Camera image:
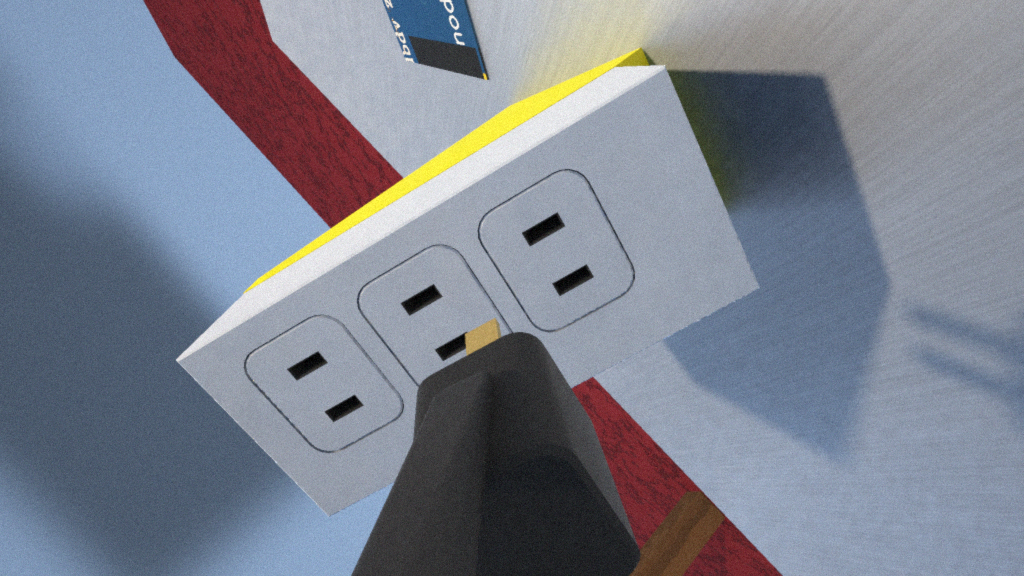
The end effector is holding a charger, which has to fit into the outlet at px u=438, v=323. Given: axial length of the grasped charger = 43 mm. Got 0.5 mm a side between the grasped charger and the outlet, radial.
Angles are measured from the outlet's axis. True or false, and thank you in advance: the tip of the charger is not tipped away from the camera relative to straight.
True
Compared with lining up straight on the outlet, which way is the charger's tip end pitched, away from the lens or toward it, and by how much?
Toward the lens, 4°
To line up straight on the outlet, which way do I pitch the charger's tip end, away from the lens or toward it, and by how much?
Away from the lens, 4°
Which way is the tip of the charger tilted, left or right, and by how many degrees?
Left, 2 degrees
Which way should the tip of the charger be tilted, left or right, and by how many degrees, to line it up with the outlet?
Right, 2 degrees
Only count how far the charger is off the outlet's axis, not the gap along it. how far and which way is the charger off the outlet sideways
12.0 mm right
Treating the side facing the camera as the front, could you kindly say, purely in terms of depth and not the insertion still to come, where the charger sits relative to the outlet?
In front of it
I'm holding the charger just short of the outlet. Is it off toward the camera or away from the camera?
It's off toward the camera.
